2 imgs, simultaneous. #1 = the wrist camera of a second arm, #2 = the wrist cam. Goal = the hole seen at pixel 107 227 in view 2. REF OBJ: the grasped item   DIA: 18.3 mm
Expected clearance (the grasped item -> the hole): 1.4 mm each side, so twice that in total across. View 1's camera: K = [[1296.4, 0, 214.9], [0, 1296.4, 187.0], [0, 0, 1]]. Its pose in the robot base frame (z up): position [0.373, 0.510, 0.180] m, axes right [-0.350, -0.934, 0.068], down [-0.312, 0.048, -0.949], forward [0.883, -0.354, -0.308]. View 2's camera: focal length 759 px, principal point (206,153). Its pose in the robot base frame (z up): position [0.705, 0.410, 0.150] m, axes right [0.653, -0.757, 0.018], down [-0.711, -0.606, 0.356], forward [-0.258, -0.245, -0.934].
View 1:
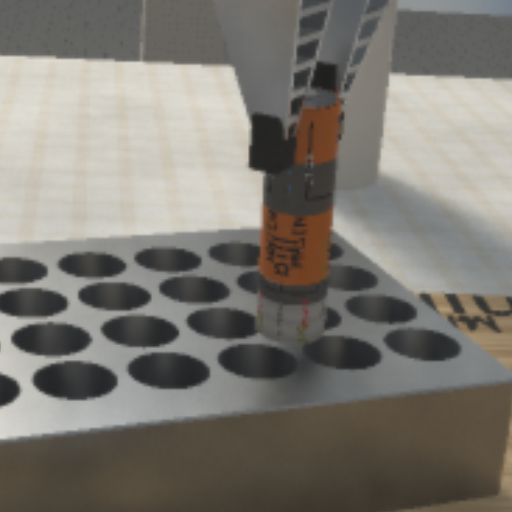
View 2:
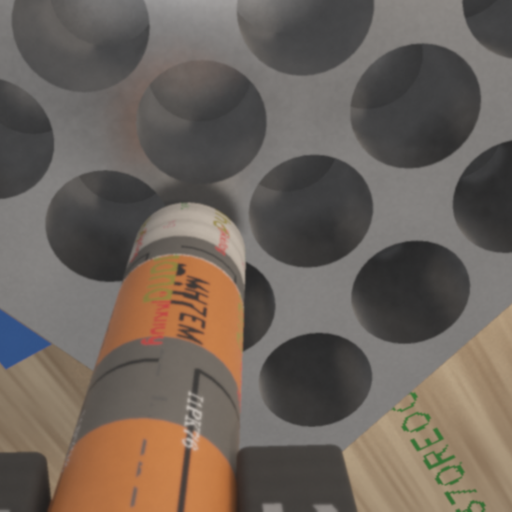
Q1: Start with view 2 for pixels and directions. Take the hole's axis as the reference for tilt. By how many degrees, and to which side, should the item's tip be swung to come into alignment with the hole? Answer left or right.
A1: 5 degrees, left
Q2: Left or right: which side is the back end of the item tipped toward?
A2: Left
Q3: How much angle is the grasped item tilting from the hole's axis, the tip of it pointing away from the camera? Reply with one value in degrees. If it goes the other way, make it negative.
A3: -1
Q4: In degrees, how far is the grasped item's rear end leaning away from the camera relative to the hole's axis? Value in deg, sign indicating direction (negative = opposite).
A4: +1
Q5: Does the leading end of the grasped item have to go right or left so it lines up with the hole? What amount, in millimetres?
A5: left, 14.0 mm
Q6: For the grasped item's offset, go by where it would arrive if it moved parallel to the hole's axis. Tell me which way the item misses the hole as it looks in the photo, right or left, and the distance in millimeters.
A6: Right, 14.0 millimeters
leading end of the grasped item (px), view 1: (290,328)
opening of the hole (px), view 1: (257,361)
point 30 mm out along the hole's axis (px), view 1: (266,253)
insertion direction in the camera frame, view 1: [-0.07, 0.95, 0.31]
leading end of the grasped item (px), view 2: (189,252)
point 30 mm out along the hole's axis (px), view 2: (84,329)
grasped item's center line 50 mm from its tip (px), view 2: (149,485)
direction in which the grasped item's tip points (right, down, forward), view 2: [0.06, -0.36, 0.93]
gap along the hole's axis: 4.7 mm
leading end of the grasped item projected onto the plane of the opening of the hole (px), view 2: (189,239)
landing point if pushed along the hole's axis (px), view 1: (288,344)
